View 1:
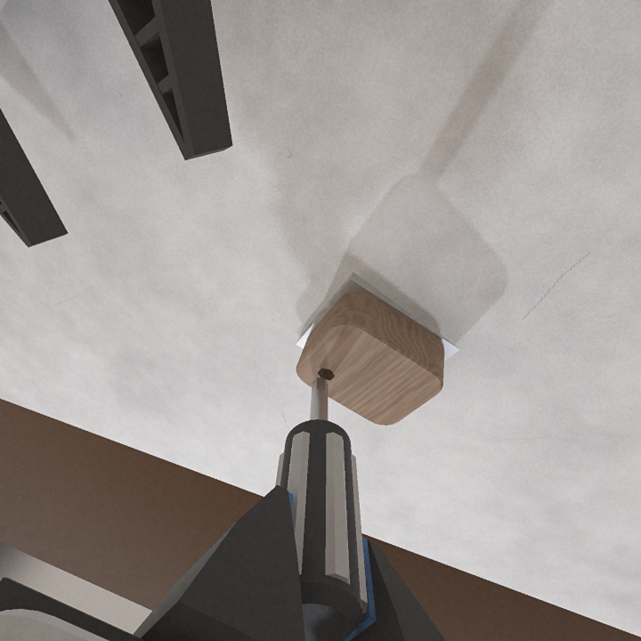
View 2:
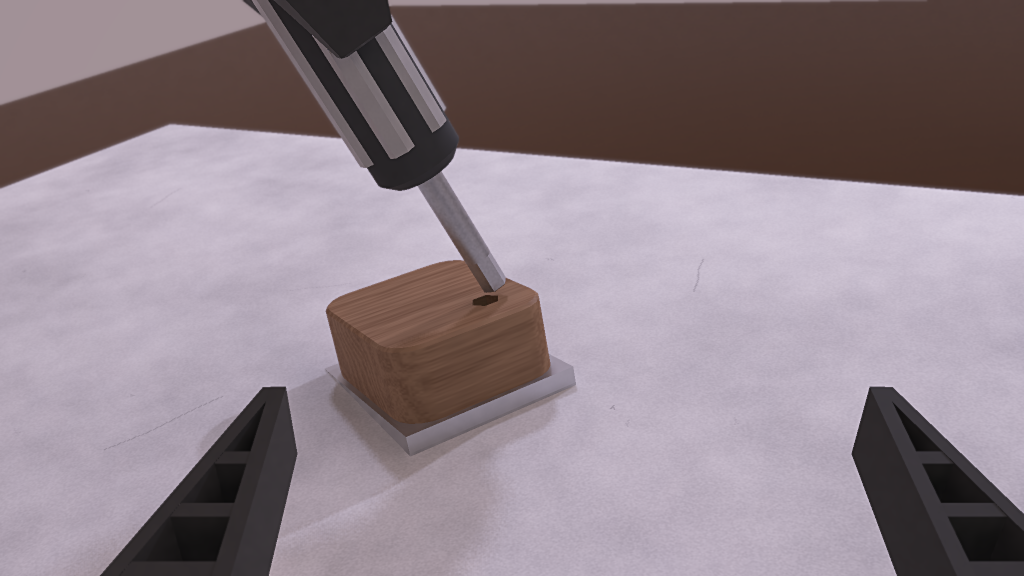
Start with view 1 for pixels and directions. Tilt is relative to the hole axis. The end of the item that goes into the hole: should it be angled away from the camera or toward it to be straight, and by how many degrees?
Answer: Toward the camera, 18°

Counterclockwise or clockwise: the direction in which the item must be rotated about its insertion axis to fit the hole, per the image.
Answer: counterclockwise

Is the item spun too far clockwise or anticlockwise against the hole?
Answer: clockwise

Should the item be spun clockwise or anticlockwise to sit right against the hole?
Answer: anticlockwise

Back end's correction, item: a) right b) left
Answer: b

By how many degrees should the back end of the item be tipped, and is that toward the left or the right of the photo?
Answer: 9°, toward the left.

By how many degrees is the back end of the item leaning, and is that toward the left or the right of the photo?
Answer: 9°, toward the right.

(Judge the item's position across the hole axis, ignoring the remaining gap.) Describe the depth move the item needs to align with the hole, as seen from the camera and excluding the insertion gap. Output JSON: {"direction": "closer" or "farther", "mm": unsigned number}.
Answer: {"direction": "closer", "mm": 3.6}

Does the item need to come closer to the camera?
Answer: Yes.

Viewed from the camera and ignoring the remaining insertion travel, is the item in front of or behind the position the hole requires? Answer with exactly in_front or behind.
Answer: behind

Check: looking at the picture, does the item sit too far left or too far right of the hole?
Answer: Too far left

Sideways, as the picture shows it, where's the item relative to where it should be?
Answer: Too far left

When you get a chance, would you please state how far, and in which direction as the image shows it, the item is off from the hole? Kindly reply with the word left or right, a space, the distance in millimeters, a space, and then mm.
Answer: left 1.3 mm
